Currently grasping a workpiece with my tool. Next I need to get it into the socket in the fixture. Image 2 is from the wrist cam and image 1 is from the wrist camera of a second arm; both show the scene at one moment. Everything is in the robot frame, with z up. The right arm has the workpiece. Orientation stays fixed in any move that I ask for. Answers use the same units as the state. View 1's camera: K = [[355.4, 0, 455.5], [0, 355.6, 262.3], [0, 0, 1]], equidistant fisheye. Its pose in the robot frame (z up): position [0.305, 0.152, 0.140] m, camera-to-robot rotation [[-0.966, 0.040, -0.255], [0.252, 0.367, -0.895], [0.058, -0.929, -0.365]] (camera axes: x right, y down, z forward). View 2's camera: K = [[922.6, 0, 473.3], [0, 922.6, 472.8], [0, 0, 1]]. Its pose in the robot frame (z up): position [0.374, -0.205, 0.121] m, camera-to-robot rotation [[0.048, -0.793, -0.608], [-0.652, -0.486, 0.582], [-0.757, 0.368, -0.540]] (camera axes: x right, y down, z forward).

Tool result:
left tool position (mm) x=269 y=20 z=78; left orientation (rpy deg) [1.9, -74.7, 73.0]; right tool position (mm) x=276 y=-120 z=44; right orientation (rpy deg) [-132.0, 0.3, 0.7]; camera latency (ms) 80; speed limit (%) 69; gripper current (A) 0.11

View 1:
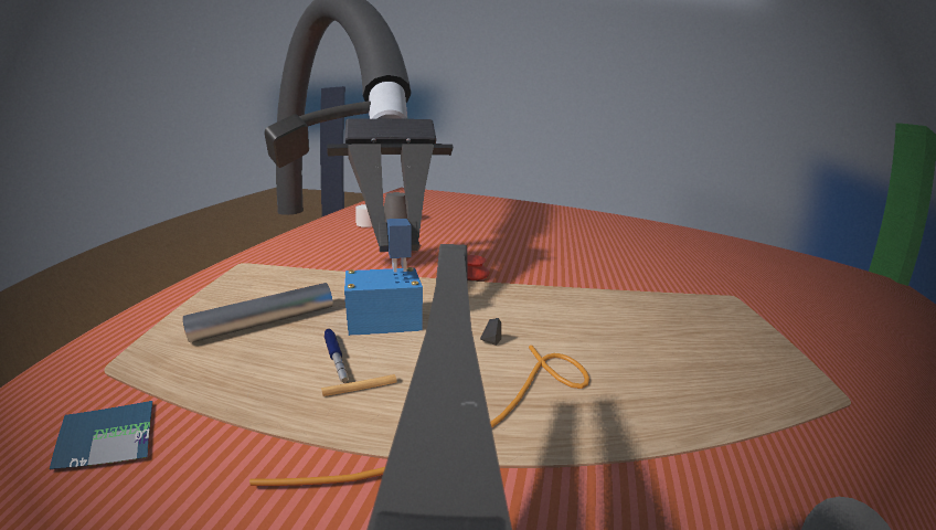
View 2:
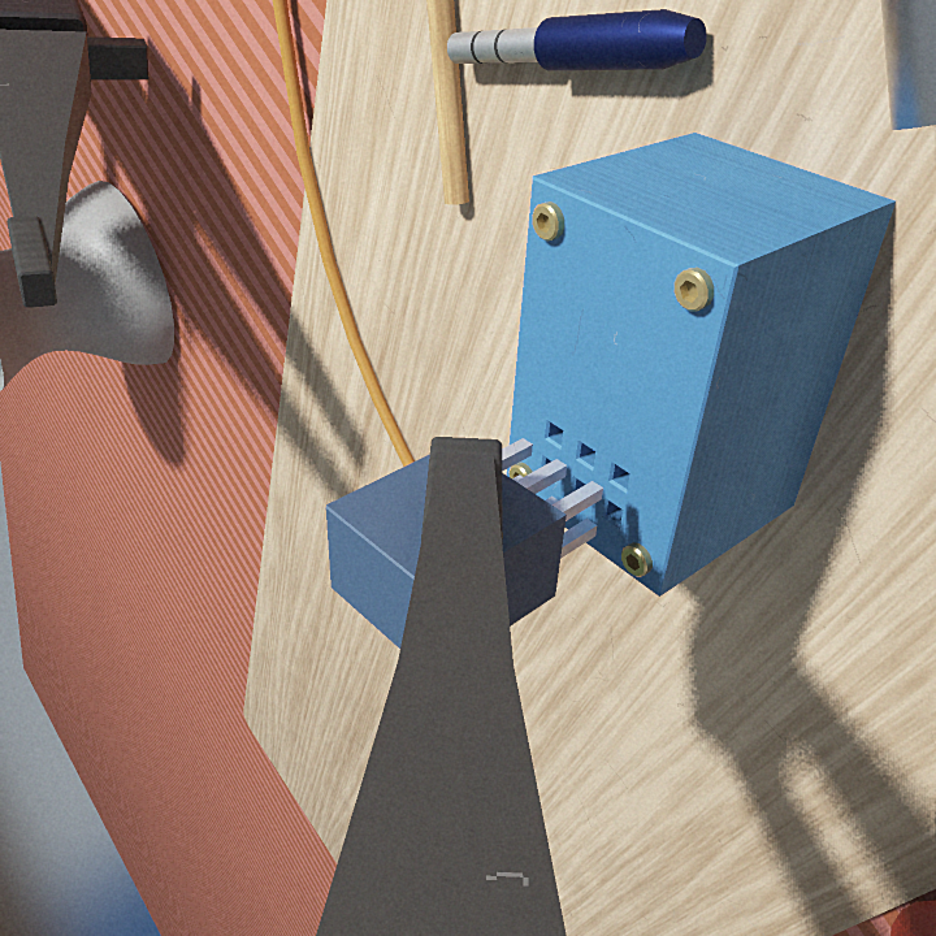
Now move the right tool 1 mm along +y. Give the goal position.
x=276 y=-119 z=44
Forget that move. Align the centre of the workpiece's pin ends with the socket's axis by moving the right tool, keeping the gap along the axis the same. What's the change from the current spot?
x=-2 y=2 z=0
